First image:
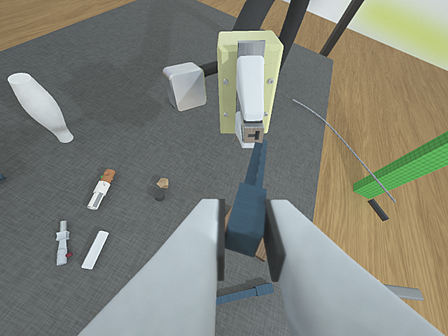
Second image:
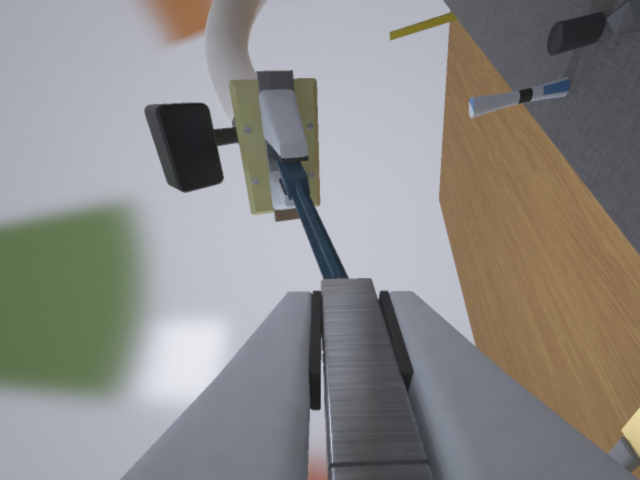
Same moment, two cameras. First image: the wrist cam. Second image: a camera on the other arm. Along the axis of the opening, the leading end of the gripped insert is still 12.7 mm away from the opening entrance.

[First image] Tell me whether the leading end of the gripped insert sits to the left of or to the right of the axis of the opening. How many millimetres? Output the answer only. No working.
3.6 mm right

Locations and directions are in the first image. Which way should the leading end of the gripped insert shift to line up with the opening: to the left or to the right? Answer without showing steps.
Left

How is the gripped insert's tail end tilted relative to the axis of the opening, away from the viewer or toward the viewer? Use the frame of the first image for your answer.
Toward

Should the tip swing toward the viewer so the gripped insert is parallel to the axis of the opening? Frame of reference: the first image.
Yes
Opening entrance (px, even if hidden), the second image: [345, 297]
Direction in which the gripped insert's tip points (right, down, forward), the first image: [0.24, -0.48, 0.84]
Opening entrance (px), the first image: [253, 135]

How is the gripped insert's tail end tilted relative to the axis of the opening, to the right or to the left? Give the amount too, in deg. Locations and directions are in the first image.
9 deg left

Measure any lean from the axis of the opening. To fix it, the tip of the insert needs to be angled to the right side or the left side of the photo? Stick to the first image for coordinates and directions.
It needs to be angled to the left side.
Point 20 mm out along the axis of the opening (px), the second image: [339, 259]
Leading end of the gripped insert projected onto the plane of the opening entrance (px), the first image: [258, 134]
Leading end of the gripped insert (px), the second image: [337, 279]
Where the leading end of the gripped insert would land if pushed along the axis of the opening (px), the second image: [340, 305]
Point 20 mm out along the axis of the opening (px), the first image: [256, 152]
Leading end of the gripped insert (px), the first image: [260, 144]
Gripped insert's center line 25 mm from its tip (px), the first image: [257, 160]

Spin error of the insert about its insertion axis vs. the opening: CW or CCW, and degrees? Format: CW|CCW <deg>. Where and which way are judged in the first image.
CW 9

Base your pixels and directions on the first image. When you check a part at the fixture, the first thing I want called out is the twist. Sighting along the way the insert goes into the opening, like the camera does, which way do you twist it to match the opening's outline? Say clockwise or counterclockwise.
counterclockwise
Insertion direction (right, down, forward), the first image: [0.01, -0.71, 0.71]
